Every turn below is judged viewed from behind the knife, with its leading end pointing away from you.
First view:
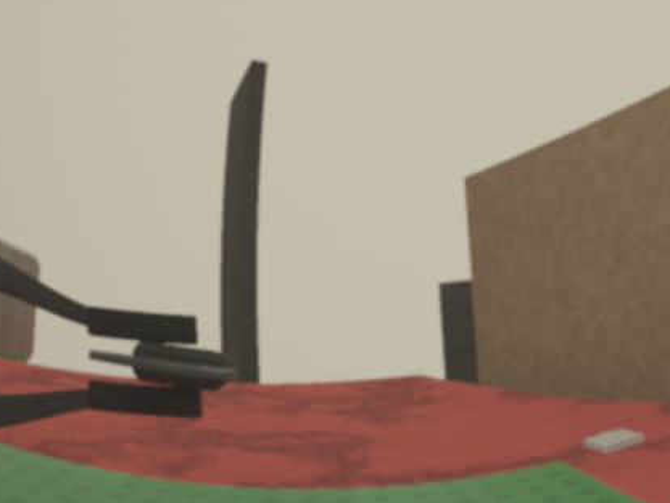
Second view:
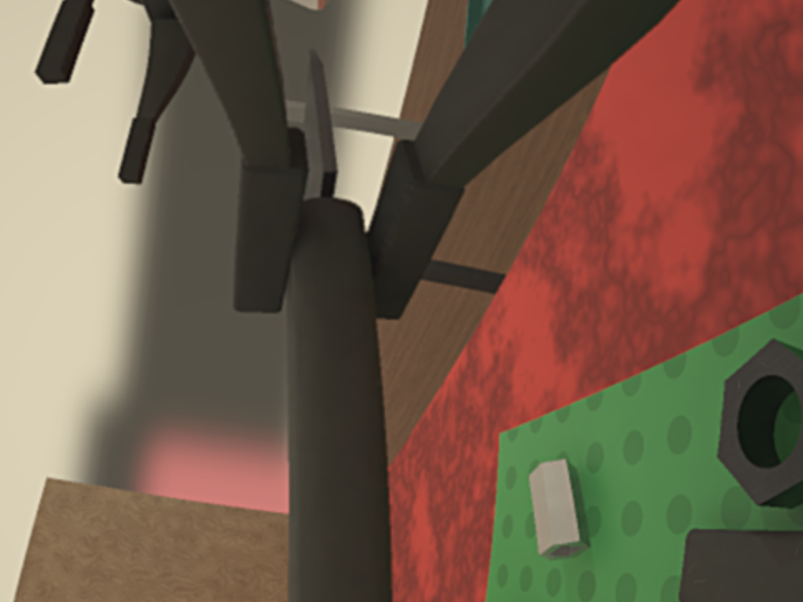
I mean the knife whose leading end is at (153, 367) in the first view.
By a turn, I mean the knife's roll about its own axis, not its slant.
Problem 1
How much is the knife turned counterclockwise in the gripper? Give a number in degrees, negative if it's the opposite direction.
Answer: 4

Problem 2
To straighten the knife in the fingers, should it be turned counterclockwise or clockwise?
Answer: clockwise

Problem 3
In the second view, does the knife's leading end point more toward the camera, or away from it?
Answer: away
